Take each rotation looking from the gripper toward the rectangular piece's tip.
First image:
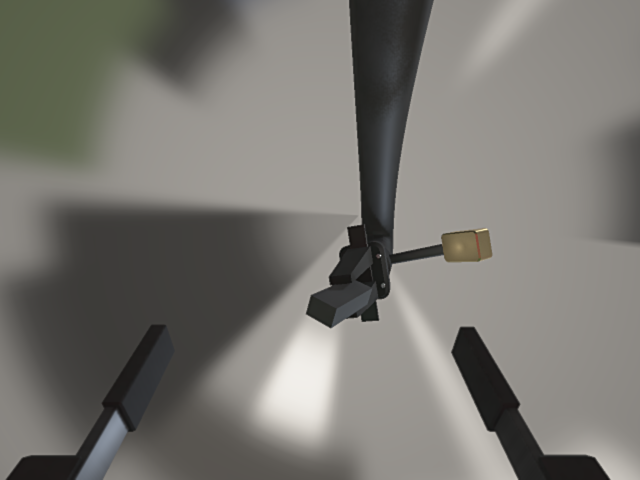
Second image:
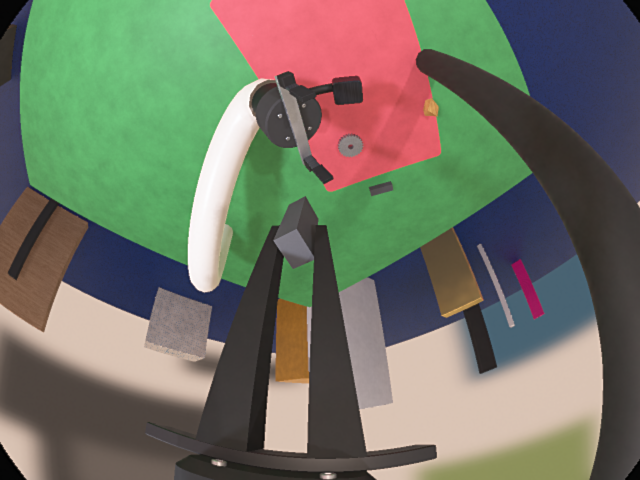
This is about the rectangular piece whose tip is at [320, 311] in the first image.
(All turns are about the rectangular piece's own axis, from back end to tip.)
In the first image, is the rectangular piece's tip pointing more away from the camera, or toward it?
Toward
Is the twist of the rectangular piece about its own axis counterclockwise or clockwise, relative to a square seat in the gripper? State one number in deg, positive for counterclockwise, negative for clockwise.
27
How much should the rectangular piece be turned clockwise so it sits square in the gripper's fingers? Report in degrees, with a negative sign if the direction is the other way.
27
